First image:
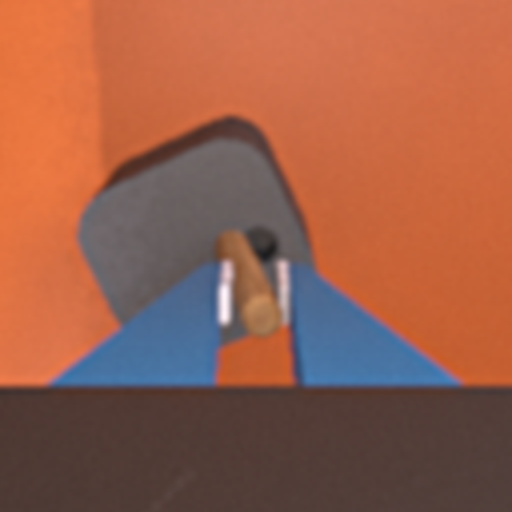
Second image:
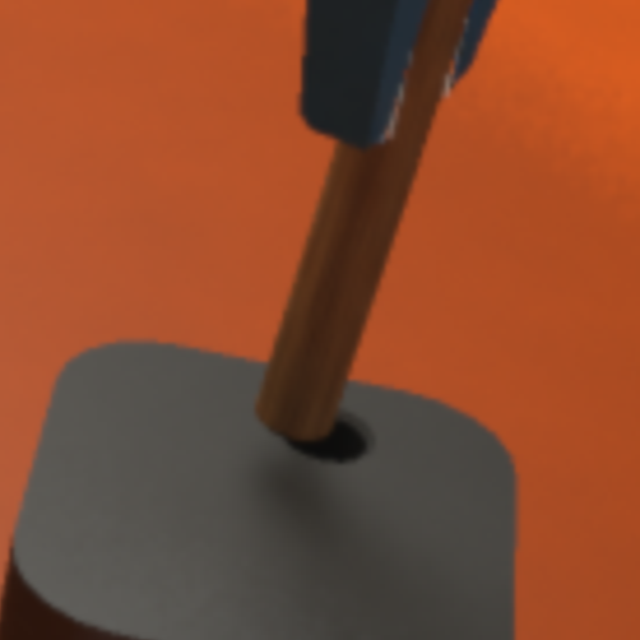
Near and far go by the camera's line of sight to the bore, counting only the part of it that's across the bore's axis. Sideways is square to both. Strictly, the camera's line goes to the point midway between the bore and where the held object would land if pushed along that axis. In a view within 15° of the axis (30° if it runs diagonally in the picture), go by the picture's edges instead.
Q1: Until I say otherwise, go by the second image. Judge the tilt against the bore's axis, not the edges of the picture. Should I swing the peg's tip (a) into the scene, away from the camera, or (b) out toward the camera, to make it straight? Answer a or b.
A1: a
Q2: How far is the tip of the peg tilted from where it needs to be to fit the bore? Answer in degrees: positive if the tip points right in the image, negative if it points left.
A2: -2°
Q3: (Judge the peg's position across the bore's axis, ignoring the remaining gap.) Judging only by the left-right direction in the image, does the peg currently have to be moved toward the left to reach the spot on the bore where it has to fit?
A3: No
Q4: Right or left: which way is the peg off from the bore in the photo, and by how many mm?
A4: Left, 3 mm
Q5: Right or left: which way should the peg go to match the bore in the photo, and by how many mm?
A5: Right, 3 mm
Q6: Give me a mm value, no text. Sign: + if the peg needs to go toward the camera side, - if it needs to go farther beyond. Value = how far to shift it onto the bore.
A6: -5
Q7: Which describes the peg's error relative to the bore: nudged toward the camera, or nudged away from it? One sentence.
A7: It's nudged toward the camera.
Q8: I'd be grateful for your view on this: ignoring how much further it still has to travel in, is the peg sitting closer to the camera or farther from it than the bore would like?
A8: closer
